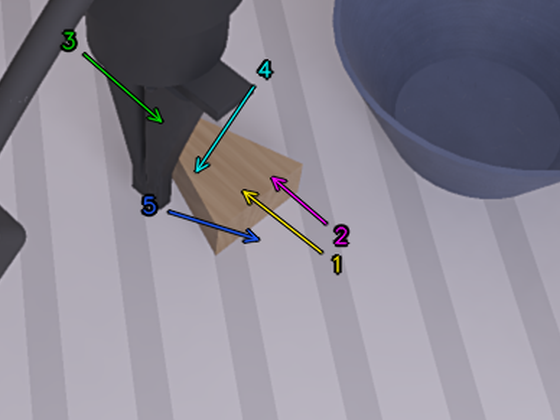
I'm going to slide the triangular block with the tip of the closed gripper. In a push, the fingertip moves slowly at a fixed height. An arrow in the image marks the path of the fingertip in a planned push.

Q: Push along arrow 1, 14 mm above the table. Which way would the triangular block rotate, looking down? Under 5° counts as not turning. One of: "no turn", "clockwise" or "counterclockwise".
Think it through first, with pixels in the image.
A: The push goes from (321, 252) to (244, 191).
In the image, it goes mostly left.
The center of mass is at (218, 174).
The push's line passes through the center of mass.
Pushing left, through the center of mass, slides it with almost no turn.
Answer: no turn
